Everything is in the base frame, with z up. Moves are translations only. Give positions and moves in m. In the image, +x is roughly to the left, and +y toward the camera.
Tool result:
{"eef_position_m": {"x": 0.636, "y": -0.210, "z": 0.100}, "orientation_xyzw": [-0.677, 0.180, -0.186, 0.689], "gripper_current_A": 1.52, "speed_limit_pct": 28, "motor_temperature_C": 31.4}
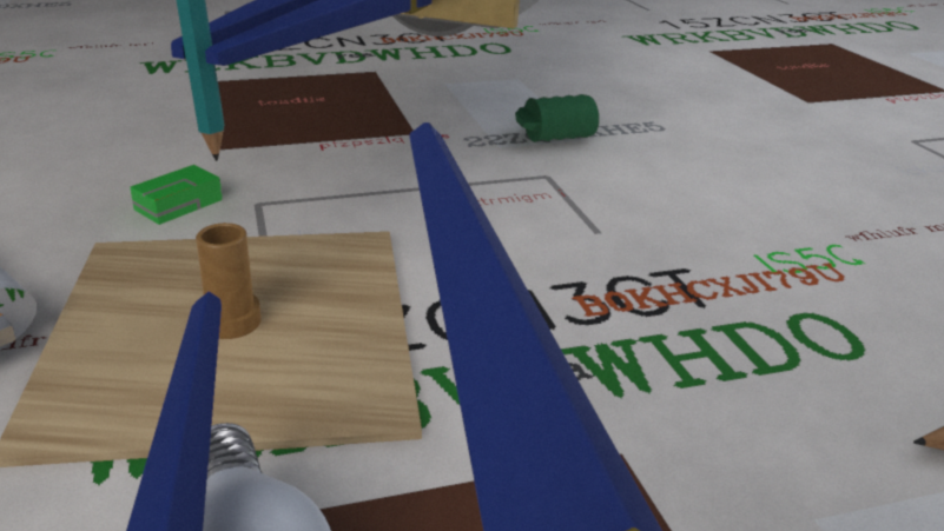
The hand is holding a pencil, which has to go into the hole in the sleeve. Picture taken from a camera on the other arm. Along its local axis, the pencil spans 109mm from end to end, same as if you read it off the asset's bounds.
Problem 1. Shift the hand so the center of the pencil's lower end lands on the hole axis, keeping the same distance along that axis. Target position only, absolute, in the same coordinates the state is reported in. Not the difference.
{"x": 0.637, "y": -0.208, "z": 0.100}
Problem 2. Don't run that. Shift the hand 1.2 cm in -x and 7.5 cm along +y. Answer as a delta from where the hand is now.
{"x": -0.012, "y": 0.075, "z": 0.000}
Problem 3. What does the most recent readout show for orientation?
[-0.677, 0.180, -0.186, 0.689]
